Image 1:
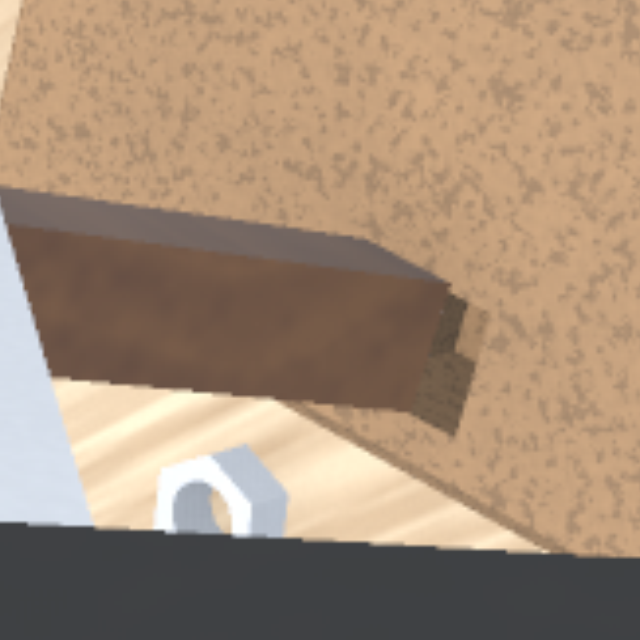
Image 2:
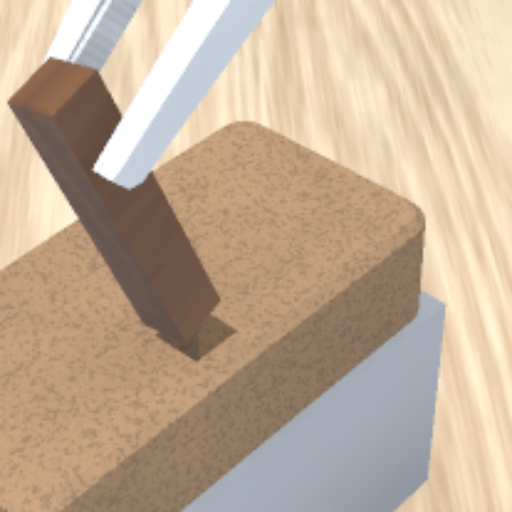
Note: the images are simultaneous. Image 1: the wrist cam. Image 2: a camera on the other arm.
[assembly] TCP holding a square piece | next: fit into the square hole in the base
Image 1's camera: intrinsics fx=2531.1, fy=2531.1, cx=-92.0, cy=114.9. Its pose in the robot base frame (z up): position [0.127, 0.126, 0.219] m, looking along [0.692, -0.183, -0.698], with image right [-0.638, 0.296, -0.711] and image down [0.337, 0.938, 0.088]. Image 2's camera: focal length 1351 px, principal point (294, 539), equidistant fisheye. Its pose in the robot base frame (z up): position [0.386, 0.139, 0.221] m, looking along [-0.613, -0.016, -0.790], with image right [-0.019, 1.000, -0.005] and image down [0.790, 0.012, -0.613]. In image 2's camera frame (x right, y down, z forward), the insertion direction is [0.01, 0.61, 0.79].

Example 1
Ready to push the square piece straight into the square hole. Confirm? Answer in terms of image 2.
Not yet. Swing the square piece's tail end 17.1 degrees right and 5.8 degrees to the far side, pivoting on its tip. Turn it 3.8 degrees clockwise, as seen from its tail end. Shift the square piece 1.7 mm right and 1.2 mm to the near side. Then guide it straight in.
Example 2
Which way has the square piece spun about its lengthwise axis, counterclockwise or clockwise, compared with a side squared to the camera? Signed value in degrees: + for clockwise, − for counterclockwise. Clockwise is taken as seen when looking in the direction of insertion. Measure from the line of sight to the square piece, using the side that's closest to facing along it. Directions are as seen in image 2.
-28.1
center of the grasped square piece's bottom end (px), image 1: (392, 324)
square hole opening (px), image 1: (417, 347)
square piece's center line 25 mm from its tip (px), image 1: (95, 288)
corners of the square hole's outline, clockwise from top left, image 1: (379, 258), (491, 313), (455, 438), (346, 380)
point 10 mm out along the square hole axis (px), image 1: (330, 370)
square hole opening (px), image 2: (195, 332)
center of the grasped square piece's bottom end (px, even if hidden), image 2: (183, 314)
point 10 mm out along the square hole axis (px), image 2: (192, 285)
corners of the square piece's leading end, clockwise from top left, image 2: (180, 287), (218, 303), (186, 342), (149, 325)
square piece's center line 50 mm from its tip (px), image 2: (51, 86)
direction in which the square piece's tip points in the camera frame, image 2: [0.29, 0.48, 0.83]
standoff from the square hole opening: 3.1 mm
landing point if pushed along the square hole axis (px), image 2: (184, 328)
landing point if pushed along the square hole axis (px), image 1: (418, 318)
